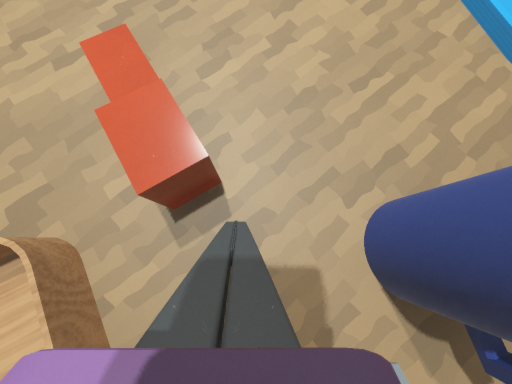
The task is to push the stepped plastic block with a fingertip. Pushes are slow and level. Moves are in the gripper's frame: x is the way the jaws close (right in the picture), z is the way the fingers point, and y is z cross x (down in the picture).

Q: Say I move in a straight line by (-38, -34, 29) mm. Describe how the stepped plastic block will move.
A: It slides along with almost no turn.
